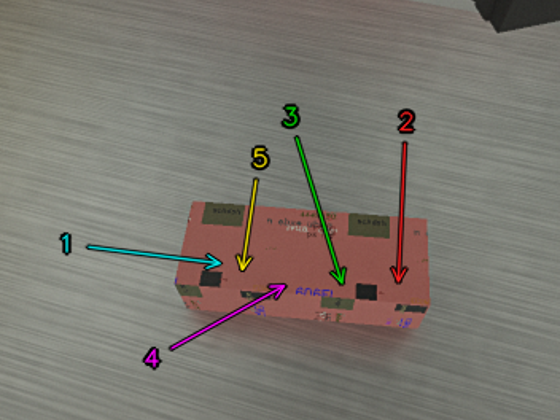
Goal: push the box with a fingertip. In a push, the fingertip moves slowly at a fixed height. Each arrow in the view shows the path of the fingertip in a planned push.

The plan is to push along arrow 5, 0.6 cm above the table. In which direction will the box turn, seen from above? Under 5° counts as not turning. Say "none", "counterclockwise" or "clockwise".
counterclockwise
